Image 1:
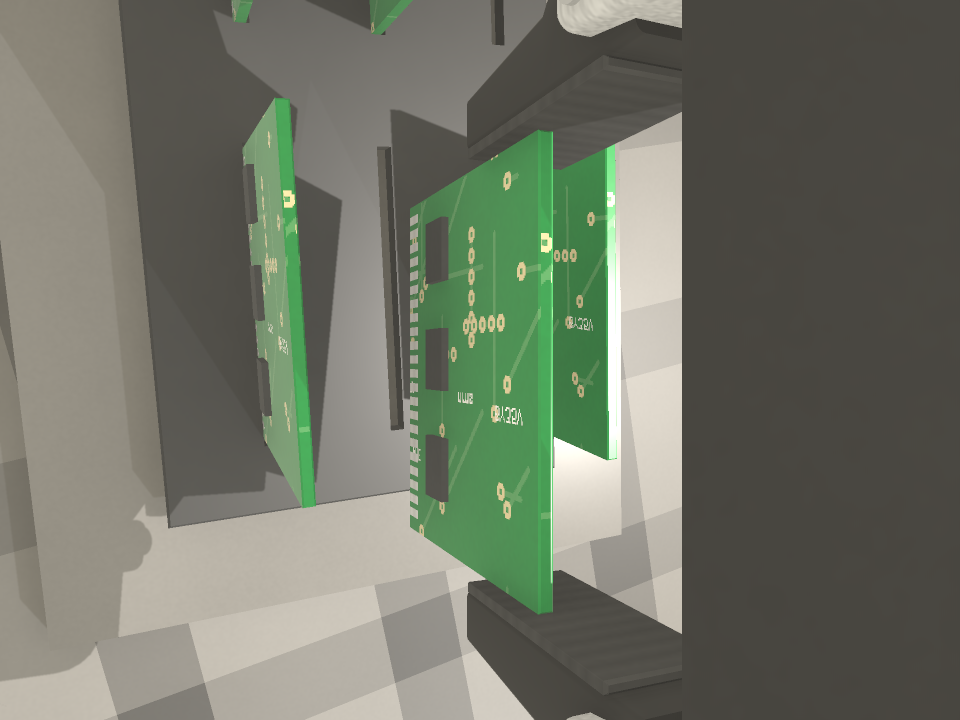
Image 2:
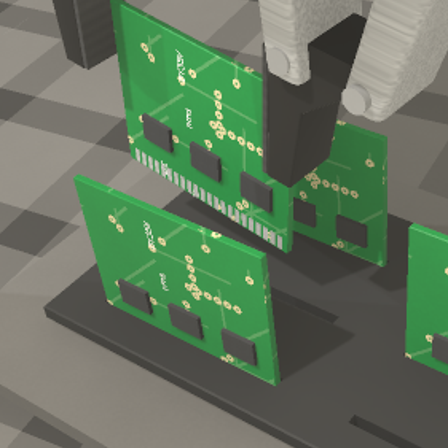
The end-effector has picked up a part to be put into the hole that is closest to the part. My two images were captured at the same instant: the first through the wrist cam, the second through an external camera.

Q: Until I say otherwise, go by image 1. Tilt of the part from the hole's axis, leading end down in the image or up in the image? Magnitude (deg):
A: 7 degrees down
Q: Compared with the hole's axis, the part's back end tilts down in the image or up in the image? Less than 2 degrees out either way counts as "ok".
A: Up
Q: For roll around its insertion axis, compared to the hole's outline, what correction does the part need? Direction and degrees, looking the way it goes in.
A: Counterclockwise 5°
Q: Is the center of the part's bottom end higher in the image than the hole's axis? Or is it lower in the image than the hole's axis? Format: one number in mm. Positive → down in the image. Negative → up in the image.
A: 11
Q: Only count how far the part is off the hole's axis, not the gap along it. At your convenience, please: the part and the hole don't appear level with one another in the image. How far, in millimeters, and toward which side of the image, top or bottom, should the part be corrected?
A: Toward the top, 11 mm
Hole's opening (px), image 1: [390, 292]
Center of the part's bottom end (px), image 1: [414, 367]
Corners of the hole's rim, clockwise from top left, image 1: [376, 146], [390, 146], [404, 429], [390, 430]
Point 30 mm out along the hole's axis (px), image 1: [454, 299]
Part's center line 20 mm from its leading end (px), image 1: [466, 369]
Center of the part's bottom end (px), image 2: [208, 202]
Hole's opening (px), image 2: [248, 281]
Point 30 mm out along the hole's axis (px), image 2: [234, 174]
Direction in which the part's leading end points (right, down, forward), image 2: [-0.04, 0.66, 0.75]
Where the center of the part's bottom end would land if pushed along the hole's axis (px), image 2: [217, 260]
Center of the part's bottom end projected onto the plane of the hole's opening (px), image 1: [383, 354]
